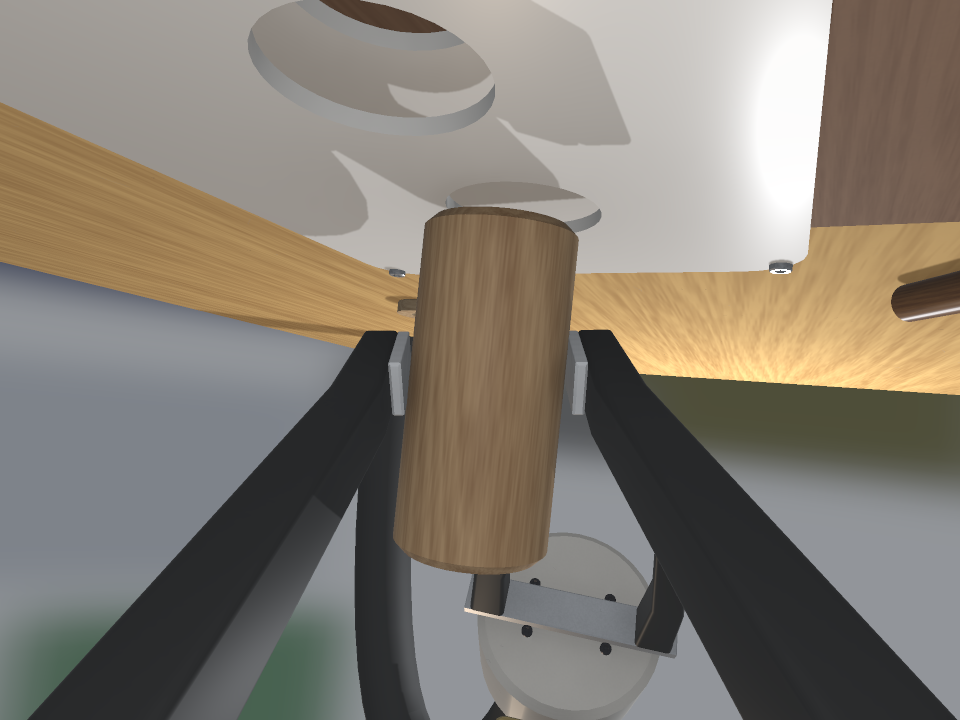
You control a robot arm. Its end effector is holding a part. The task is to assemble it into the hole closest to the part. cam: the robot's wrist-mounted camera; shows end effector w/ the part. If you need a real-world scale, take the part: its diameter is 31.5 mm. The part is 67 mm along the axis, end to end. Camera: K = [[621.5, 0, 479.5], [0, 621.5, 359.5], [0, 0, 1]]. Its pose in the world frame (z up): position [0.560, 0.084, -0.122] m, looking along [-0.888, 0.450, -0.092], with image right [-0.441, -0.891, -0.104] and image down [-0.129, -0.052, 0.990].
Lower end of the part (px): (502, 224)
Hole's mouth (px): (522, 211)
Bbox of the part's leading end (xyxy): [436, 206, 569, 239]
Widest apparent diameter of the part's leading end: 134 px
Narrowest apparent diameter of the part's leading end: 30 px
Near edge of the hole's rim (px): (527, 182)
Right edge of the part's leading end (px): (569, 230)
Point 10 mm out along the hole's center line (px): (518, 258)
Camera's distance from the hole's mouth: 13.5 cm
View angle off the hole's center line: 71°
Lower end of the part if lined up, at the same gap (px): (520, 231)
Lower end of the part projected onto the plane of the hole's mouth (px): (504, 204)
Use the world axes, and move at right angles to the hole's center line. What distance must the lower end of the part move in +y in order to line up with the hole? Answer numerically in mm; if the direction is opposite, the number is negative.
-2
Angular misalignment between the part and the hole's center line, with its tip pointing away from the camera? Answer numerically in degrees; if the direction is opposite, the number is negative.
-5
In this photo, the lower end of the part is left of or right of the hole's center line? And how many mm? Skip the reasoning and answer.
Left, 4 mm
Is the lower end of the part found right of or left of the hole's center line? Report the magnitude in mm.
Left, 4 mm
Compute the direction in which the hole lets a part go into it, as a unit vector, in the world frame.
[0.00, 0.00, -1.00]
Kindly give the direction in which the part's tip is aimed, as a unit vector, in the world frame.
[0.08, -0.04, -1.00]
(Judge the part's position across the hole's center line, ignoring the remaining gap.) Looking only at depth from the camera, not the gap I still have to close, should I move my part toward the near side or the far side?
Toward the far side.
